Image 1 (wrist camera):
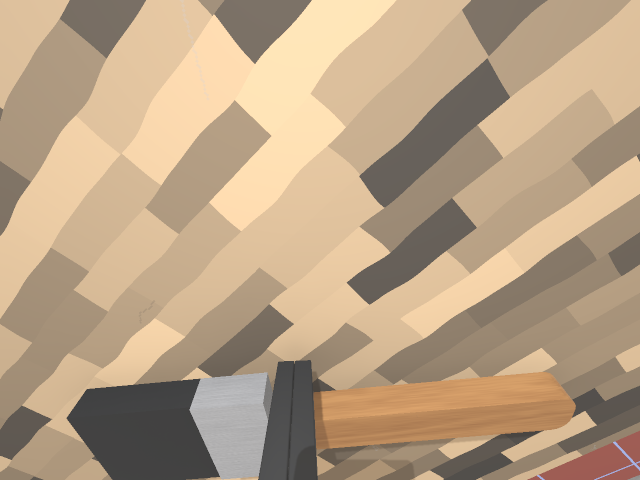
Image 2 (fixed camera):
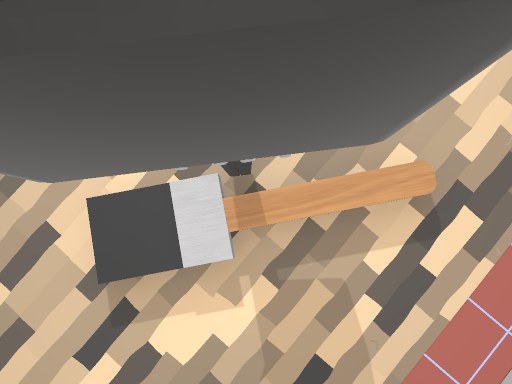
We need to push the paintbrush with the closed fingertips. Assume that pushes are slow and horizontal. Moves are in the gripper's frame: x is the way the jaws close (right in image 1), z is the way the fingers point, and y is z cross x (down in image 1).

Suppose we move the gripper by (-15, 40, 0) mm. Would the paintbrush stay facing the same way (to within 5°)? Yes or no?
Yes

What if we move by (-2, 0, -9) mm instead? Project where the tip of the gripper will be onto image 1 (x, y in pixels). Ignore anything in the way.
(289, 399)
